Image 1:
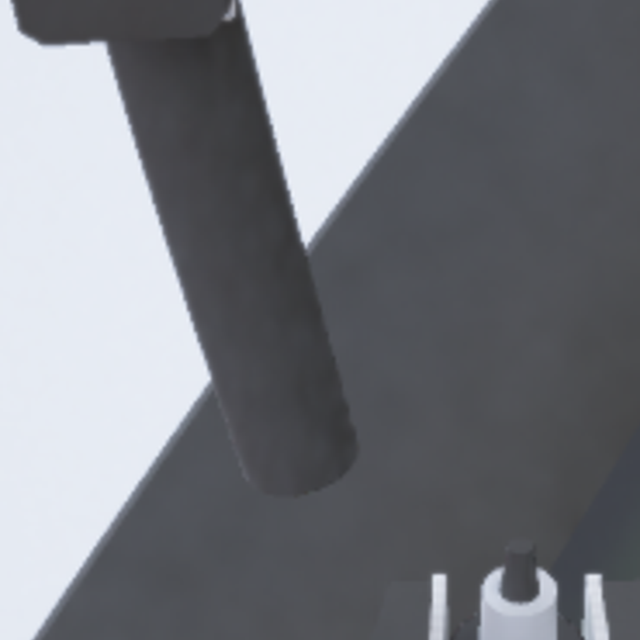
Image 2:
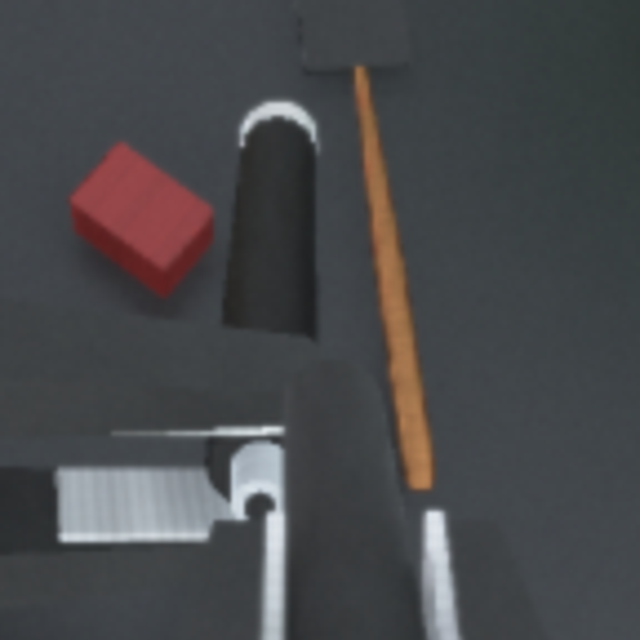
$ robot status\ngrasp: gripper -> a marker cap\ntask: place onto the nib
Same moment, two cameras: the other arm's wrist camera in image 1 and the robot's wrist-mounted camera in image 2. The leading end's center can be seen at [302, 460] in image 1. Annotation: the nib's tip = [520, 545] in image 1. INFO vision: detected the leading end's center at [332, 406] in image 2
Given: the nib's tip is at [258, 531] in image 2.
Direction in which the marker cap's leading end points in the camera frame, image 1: [0.17, 0.85, 0.49]
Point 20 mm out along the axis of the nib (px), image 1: [526, 332]
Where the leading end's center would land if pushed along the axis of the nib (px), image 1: [306, 494]
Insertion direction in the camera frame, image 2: [-0.01, -0.36, 0.93]
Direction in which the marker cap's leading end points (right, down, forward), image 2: [-0.03, -0.20, 0.98]
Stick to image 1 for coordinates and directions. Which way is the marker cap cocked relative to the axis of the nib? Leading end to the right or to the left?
Right
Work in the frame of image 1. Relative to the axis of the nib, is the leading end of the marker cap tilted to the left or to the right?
Right
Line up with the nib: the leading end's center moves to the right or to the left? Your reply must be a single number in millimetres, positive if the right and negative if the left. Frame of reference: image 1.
17.4
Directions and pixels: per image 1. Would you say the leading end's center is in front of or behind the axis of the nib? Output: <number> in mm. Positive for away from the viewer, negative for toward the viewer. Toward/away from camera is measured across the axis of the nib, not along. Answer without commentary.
7.6
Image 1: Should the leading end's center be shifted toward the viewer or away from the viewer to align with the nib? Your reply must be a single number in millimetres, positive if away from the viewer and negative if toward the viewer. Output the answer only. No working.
-7.6
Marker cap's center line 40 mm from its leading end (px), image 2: [351, 600]
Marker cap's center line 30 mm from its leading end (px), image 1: [201, 125]
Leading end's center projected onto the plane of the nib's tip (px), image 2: [331, 387]
